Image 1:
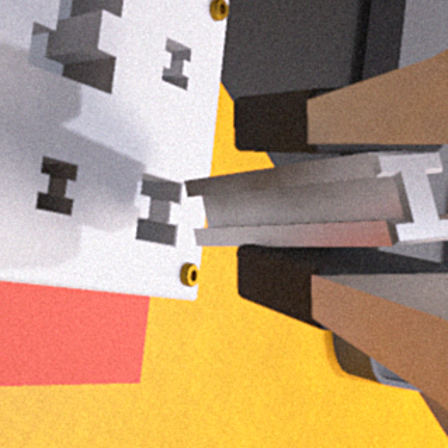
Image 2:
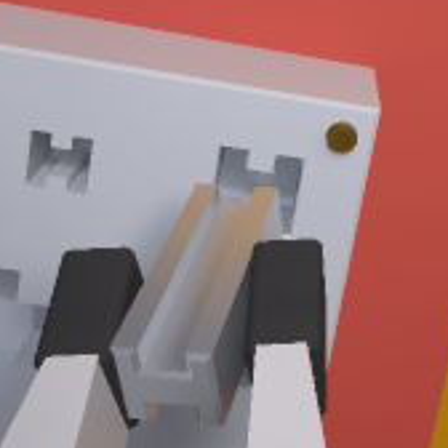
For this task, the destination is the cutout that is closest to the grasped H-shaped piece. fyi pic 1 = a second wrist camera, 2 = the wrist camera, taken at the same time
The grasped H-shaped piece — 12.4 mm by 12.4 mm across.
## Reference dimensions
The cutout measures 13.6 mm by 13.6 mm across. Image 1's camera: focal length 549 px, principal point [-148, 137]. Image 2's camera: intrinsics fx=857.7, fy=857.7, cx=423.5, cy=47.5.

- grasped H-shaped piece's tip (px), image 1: [214, 211]
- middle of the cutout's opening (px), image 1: [160, 210]
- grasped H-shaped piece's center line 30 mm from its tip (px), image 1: [397, 197]
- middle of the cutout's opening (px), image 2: [255, 192]
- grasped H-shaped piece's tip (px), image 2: [242, 215]
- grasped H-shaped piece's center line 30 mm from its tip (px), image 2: [174, 373]
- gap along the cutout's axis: 10 mm
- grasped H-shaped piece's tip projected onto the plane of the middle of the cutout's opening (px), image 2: [249, 189]
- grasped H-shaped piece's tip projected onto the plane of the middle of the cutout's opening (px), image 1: [161, 205]
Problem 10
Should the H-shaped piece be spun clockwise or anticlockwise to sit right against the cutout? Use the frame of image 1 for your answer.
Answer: clockwise
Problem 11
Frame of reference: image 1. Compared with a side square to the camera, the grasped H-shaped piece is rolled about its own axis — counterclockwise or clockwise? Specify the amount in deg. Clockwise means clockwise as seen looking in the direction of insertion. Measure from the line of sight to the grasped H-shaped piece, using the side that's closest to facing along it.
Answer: 0°
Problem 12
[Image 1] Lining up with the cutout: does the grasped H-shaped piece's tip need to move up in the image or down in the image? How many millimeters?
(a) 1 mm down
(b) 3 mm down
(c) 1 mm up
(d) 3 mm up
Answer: a
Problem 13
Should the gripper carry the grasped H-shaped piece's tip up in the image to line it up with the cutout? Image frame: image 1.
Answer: no
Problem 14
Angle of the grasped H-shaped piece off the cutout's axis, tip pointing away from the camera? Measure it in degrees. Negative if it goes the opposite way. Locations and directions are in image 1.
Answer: 17
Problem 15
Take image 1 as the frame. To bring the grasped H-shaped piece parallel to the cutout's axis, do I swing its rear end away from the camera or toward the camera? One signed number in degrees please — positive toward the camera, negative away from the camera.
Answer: -17
